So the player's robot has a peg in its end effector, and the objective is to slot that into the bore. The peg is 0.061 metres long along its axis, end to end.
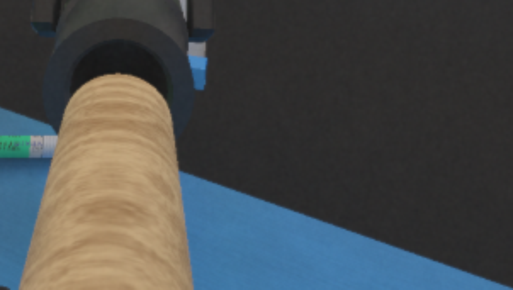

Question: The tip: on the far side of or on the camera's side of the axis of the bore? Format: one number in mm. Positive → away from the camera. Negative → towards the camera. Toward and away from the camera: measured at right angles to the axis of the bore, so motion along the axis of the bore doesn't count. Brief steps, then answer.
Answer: Tip at (117, 122), bore at (118, 92)
Gap along the axis ≈ 11.5 mm
Pushed straight in, it lands at (119, 95)
Its miss has a component of 3.5 px away from the camera
Scale that way ≈ 4.64 px/mm
Offset = 3.5 / 4.64 = 0.8 mm
Final answer: 0.8
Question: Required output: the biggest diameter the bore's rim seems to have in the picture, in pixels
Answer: 99
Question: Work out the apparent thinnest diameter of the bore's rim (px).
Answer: 95
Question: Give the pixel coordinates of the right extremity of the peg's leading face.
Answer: (160, 124)
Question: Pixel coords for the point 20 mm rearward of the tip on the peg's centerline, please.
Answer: (113, 183)
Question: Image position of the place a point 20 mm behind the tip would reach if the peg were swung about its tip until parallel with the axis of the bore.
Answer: (113, 183)
